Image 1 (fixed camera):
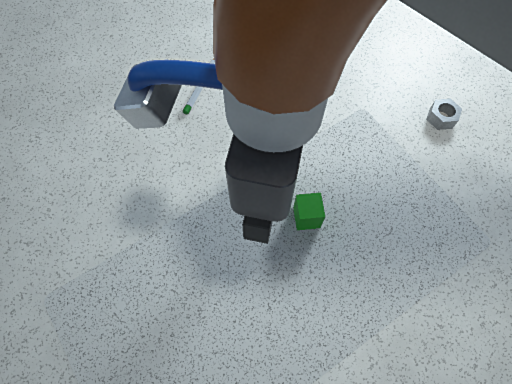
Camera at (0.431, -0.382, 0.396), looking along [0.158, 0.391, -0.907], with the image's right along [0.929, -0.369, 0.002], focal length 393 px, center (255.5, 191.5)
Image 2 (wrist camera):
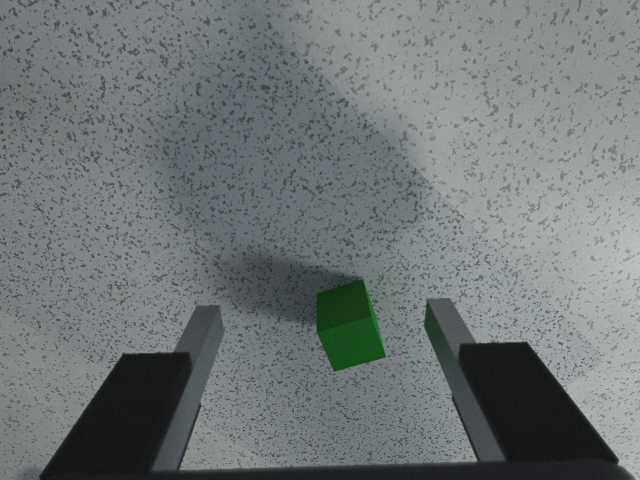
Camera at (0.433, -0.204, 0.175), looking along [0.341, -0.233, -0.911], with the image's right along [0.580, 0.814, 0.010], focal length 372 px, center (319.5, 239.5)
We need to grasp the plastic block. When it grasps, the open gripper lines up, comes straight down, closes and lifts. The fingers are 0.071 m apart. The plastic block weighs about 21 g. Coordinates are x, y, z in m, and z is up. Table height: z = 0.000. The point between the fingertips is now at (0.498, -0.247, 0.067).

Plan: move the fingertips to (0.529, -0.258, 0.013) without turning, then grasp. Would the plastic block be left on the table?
No
